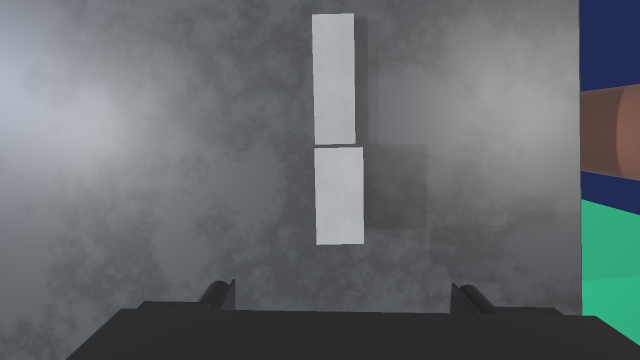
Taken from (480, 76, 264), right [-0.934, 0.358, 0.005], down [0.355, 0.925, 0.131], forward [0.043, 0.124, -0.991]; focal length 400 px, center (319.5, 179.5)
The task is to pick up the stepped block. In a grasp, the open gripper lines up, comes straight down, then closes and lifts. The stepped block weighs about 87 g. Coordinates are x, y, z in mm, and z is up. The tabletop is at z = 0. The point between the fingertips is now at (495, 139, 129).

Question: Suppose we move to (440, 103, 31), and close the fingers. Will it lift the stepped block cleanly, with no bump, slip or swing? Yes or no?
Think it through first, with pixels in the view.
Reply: Open fingertips: (333, 144) and (463, 146)
Their height above the table: 31 mm
Way in: a finger hits the stepped block at (333, 166).
Answer: No

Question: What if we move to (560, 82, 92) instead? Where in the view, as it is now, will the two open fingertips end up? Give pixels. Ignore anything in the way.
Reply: (65, 203) and (239, 206)
